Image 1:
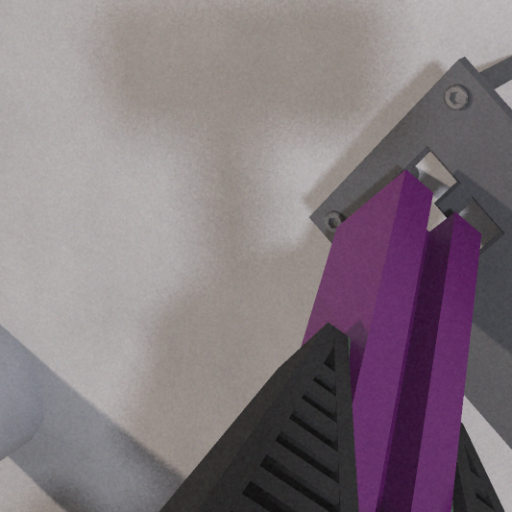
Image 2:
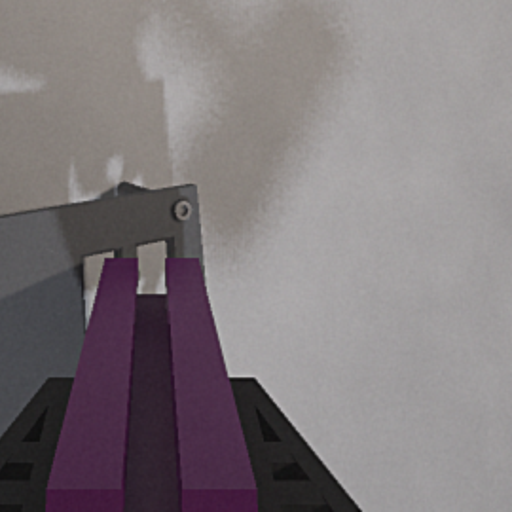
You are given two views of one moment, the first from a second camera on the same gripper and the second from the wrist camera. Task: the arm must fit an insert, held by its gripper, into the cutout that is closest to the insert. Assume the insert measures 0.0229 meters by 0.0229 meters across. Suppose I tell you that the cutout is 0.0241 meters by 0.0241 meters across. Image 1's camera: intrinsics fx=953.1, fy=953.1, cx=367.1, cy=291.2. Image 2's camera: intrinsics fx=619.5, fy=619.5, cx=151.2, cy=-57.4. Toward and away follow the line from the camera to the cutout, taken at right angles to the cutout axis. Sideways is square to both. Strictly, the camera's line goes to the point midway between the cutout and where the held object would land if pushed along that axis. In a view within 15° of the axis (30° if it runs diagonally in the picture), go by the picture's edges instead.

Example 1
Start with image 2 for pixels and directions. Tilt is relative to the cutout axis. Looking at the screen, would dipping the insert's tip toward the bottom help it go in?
Yes
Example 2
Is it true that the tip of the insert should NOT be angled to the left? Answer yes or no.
no
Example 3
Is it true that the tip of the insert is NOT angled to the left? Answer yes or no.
yes
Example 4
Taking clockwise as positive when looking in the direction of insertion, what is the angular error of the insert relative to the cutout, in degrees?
5°
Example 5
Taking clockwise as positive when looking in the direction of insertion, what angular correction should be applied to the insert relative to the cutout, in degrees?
-5°
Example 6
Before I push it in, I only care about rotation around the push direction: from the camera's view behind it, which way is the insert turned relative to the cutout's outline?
Clockwise
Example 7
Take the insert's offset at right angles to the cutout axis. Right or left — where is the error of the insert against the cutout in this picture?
Right
